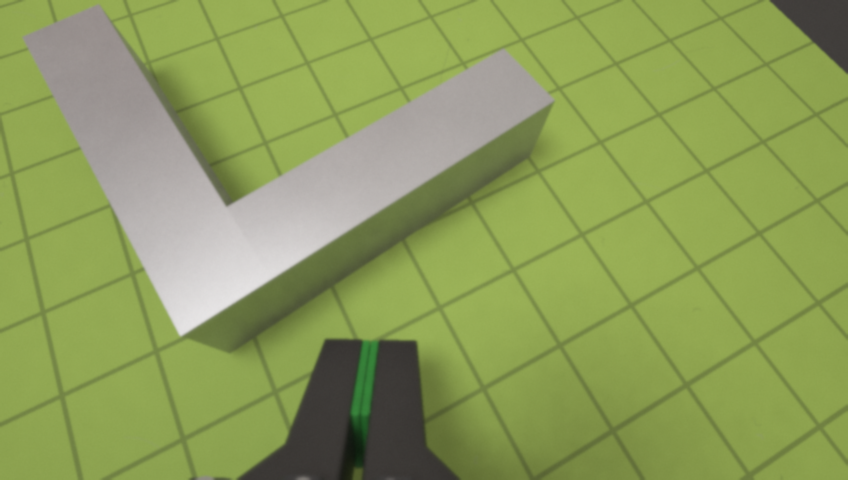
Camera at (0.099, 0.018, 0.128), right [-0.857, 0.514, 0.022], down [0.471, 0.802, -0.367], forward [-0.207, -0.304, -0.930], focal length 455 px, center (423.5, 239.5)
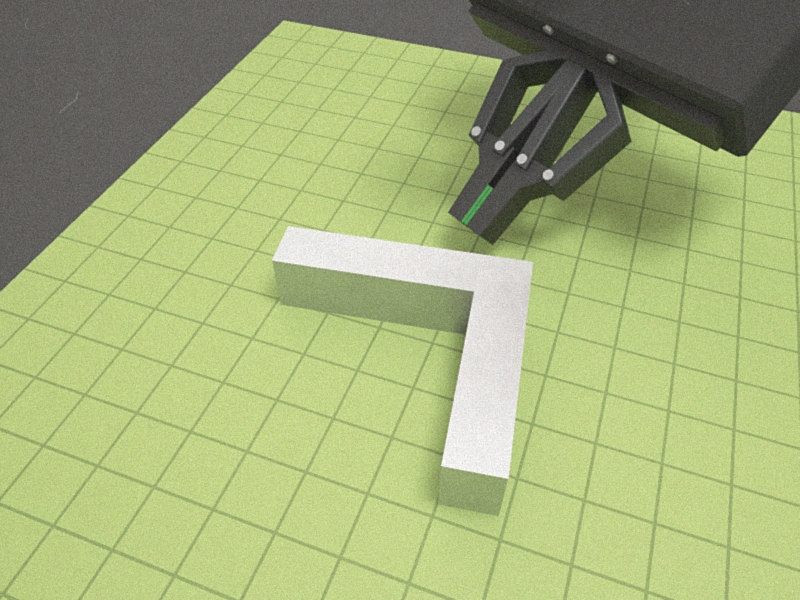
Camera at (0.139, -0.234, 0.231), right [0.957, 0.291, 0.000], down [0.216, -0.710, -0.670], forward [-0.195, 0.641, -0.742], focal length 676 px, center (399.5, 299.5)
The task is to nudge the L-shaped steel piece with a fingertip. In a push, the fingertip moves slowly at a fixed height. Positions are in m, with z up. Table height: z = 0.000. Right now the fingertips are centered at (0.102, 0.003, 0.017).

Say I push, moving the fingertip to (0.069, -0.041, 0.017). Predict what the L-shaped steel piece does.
It slides, and turns counterclockwise by about 20° (seen from above).
